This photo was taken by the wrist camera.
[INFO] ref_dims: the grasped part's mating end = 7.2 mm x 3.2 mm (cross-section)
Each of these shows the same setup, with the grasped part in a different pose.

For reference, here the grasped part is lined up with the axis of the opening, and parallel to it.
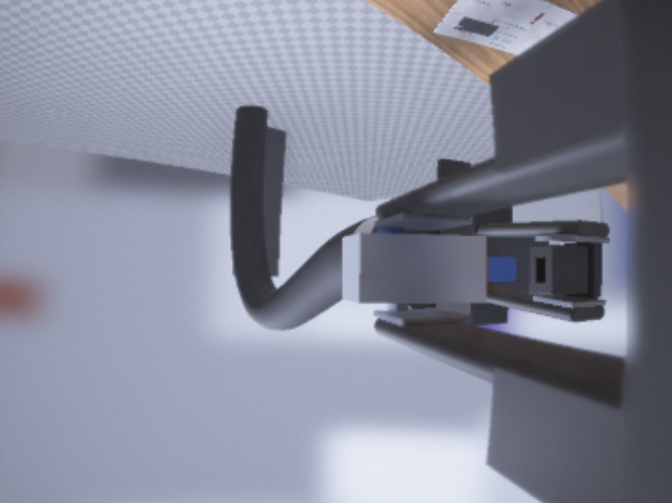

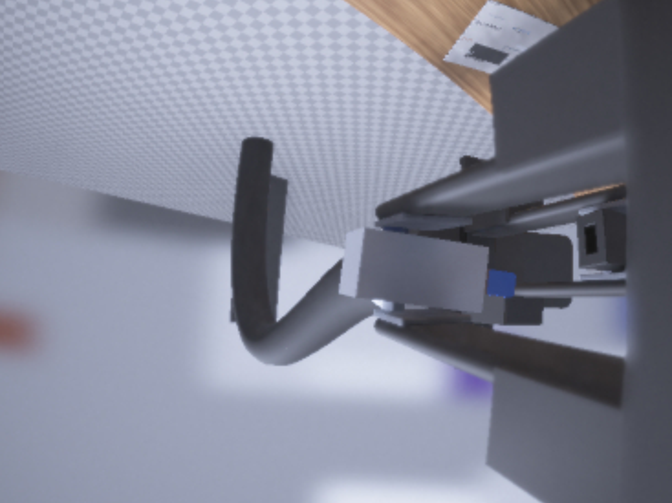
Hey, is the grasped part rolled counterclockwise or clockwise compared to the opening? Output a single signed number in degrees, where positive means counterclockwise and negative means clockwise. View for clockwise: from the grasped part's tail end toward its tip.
-7
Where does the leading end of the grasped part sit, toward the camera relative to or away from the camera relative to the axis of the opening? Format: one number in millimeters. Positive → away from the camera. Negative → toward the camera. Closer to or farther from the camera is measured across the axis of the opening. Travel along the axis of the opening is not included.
+18
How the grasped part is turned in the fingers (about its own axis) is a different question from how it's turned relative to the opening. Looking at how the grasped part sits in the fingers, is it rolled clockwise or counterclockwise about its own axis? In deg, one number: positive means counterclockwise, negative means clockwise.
0
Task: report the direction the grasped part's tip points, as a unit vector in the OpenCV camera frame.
[0.95, 0.14, 0.28]

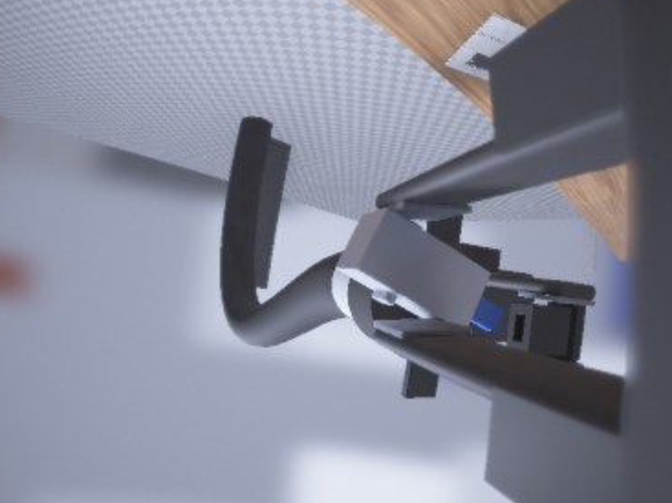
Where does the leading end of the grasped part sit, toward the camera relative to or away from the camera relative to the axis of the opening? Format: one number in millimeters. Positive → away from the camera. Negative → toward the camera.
+3
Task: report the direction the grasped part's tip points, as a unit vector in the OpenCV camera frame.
[0.82, 0.47, 0.32]

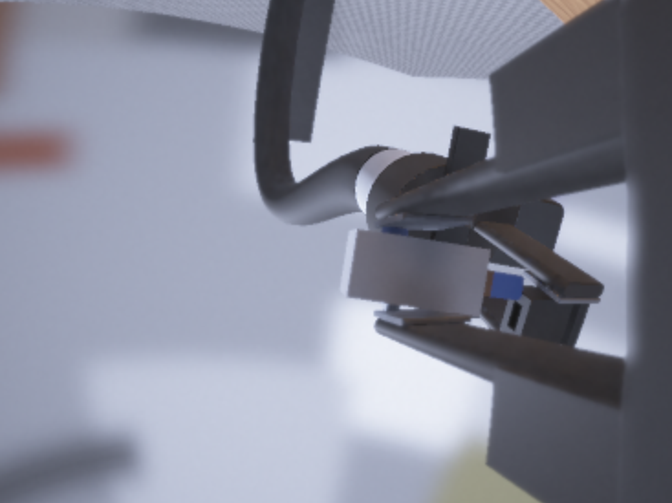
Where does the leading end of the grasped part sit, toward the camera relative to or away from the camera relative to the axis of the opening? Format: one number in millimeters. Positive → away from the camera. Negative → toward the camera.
-3
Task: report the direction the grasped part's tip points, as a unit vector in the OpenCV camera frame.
[0.98, 0.15, 0.15]

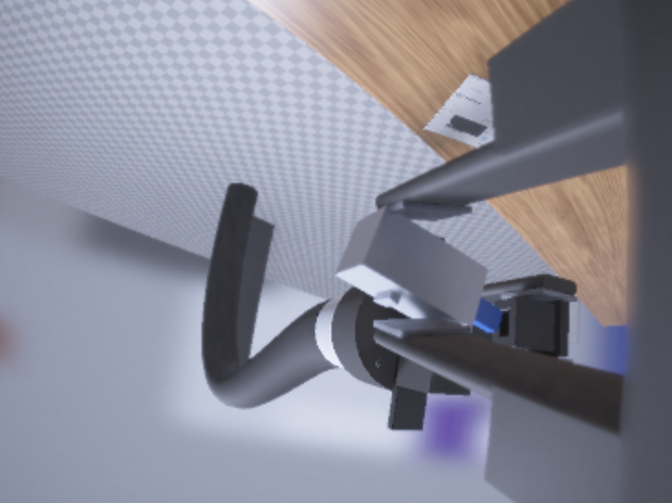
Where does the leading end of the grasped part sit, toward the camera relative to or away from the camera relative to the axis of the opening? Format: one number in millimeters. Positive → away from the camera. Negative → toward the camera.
0
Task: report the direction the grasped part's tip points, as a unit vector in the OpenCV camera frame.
[0.82, 0.47, 0.32]
